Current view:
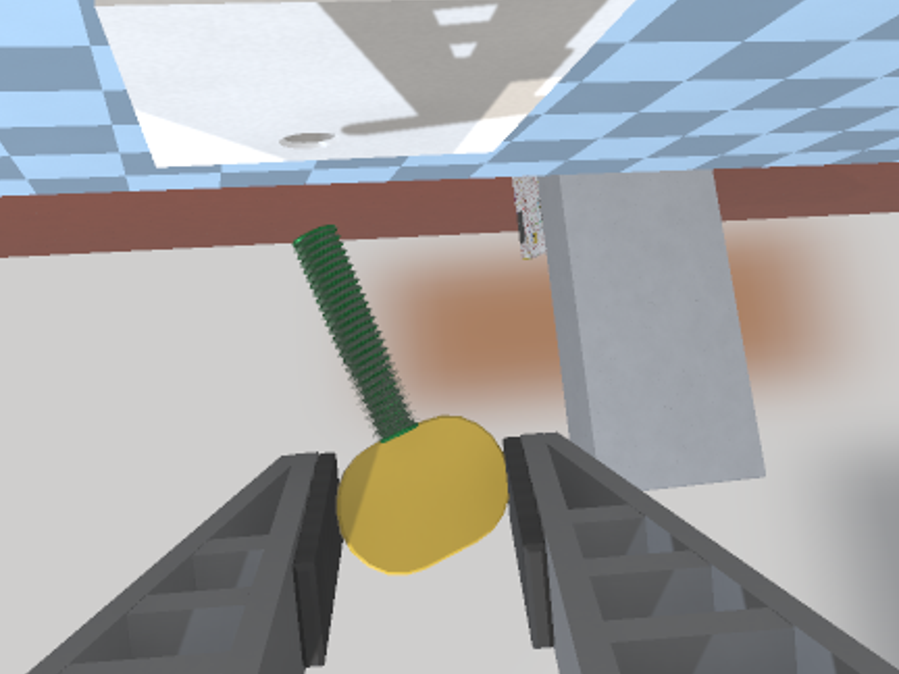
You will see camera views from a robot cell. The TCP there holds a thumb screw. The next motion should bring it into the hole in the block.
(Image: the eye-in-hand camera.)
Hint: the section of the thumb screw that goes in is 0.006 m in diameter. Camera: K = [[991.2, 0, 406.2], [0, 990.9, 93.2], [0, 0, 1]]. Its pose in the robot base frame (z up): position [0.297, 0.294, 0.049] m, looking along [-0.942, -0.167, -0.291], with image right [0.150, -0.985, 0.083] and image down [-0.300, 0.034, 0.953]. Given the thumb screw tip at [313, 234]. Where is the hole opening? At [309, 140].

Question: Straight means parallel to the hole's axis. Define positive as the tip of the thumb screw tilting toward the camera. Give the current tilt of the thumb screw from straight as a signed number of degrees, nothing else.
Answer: -3
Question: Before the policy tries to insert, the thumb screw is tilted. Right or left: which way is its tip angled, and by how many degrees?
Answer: Left, 19 degrees
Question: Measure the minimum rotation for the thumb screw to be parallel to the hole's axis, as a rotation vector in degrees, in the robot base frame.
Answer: [-19, -4, 0]
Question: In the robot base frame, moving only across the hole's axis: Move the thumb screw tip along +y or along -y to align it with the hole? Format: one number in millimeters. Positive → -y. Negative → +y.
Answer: 0.3
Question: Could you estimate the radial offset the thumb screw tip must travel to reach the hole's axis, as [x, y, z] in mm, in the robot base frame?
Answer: [-1.8, -0.3, 0.0]
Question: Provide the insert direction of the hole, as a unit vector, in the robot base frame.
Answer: [0.00, 0.00, -1.00]
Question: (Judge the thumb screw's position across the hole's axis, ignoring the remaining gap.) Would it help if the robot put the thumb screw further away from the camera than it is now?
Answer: Yes
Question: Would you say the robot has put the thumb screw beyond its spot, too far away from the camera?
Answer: No
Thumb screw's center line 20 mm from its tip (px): [380, 391]
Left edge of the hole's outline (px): [283, 142]
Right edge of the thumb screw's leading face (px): [335, 225]
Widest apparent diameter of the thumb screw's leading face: 48 px
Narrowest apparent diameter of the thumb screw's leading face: 10 px
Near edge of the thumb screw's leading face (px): [312, 229]
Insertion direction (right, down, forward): [-0.08, -0.95, 0.29]
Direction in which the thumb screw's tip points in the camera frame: [-0.41, -0.87, 0.29]
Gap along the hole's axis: 12.2 mm
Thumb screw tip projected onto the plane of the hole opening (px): [308, 137]
